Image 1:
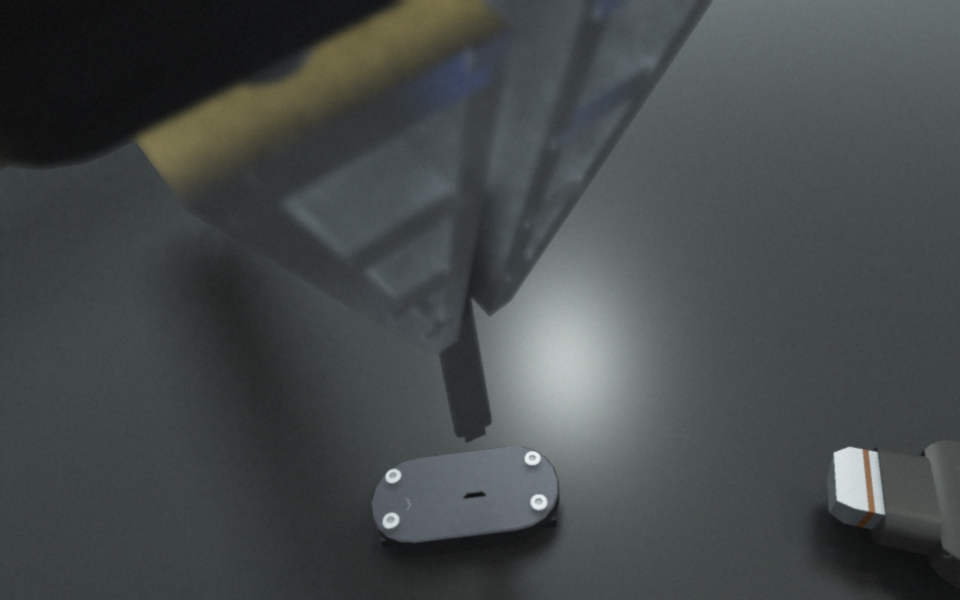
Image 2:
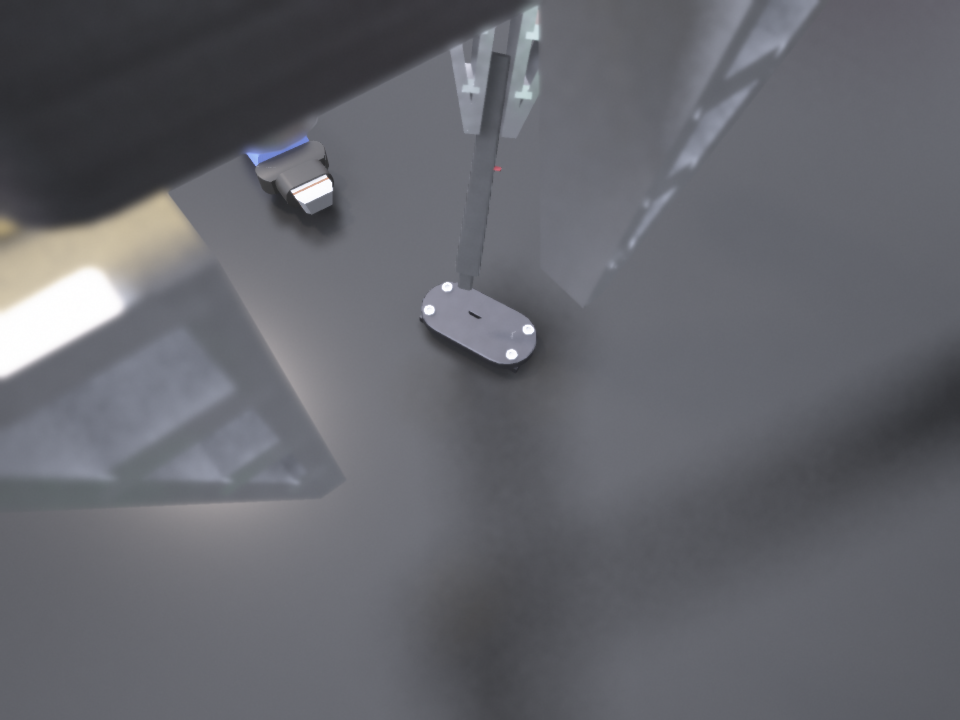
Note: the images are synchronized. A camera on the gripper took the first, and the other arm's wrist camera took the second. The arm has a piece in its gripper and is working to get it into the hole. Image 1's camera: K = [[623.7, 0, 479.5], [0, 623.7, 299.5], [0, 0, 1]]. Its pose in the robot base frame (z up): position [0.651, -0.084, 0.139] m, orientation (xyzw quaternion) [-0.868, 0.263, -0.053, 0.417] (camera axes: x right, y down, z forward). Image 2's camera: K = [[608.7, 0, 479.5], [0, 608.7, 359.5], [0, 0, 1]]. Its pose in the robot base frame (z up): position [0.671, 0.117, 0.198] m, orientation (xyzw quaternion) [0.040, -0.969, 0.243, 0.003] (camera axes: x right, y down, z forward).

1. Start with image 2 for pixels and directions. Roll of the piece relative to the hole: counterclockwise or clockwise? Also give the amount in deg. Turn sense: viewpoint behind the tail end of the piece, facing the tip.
19° counterclockwise

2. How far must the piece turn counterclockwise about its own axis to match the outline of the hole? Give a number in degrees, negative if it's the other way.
-19

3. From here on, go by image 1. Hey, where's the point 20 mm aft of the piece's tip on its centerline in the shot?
(468, 401)

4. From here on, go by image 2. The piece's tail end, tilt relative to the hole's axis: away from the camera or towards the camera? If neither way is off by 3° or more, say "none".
away

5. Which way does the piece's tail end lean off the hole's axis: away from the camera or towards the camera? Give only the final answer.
away

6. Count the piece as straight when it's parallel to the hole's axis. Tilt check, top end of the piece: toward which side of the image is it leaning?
Right

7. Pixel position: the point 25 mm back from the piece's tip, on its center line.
(473, 227)

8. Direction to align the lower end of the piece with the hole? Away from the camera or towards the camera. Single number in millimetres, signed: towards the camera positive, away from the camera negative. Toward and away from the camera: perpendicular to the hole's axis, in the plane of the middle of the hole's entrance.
-1.0

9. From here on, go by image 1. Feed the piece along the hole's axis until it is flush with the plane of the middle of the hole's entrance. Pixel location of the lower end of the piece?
(485, 483)

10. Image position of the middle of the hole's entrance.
(474, 494)

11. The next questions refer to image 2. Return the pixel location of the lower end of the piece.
(464, 288)

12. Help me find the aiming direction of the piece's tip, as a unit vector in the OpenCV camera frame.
[-0.14, 0.69, 0.71]

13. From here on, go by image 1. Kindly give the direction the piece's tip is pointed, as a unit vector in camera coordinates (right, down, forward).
[0.06, 0.54, 0.84]

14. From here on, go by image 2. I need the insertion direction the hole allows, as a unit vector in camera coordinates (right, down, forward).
[-0.02, 0.47, 0.88]

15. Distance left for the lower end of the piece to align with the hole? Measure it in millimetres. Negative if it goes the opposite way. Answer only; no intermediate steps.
-3.8

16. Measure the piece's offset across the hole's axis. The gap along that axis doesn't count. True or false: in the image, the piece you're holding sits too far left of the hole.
True

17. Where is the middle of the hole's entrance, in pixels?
(474, 315)

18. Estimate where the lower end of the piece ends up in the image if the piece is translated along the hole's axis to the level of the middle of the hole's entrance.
(464, 317)

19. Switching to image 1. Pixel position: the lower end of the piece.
(475, 437)

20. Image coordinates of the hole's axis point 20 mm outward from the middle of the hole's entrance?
(462, 444)
